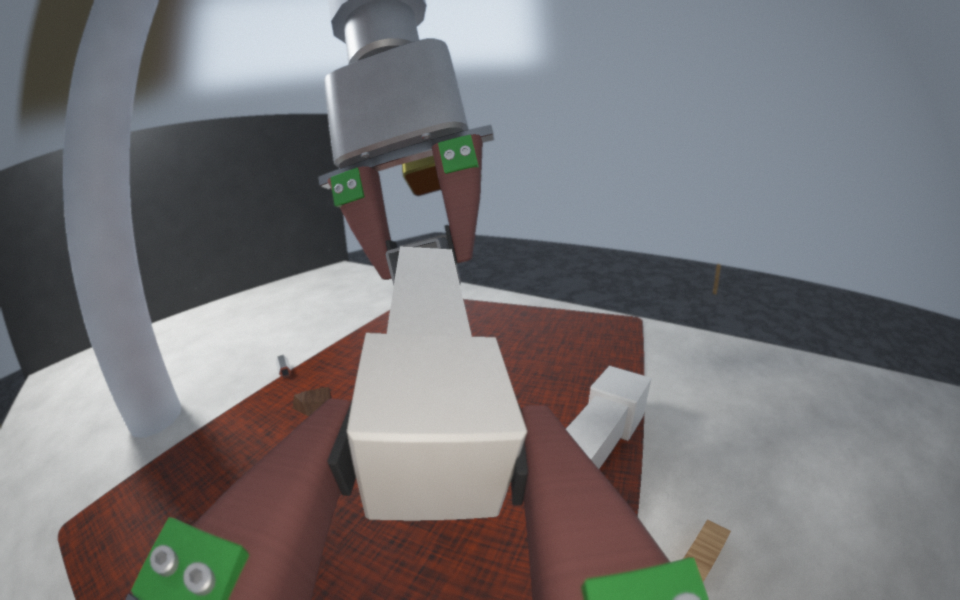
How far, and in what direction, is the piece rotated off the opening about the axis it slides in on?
19.9 degrees clockwise
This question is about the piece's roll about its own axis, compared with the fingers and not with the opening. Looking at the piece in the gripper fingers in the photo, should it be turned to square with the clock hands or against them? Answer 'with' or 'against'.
against
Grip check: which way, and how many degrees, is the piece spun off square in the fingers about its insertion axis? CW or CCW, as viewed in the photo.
CW 6.9°
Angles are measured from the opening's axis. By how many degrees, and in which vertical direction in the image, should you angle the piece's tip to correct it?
17.0° down
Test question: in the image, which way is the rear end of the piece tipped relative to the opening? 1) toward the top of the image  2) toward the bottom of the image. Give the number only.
2
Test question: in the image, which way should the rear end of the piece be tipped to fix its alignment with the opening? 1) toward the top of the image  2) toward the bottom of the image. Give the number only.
1
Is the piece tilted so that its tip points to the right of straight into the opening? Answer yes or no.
no
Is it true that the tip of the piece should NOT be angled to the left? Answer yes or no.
yes
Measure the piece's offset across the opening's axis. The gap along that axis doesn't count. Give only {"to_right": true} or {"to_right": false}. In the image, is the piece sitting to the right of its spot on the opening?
{"to_right": true}
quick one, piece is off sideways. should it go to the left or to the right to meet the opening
to the left
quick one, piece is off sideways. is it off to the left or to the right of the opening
to the right
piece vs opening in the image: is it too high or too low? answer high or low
high
